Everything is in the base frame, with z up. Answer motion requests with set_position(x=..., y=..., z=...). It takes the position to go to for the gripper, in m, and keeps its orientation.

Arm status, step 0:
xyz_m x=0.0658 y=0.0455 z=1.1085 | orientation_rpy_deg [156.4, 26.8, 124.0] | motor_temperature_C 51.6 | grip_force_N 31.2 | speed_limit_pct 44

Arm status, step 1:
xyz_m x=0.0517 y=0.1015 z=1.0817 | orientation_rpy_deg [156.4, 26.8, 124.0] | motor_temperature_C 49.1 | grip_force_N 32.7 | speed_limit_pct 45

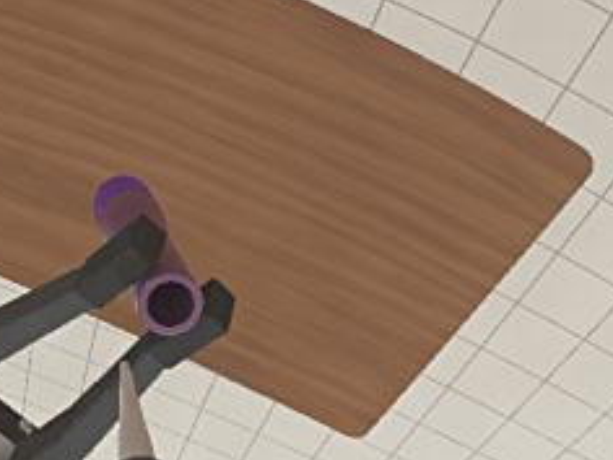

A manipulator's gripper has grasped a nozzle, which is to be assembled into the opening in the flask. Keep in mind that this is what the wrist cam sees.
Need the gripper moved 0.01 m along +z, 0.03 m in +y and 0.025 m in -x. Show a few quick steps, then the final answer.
Now at x=0.0517 y=0.1015 z=1.0817
Move by x=-0.0250 y=0.0300 z=0.0100
x: 0.0517 - 0.0250 = 0.0267
y: 0.1015 + 0.0300 = 0.1315
z: 1.0817 + 0.0100 = 1.0917
=> set_position(x=0.0267, y=0.1315, z=1.0917)
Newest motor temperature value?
49.1 C
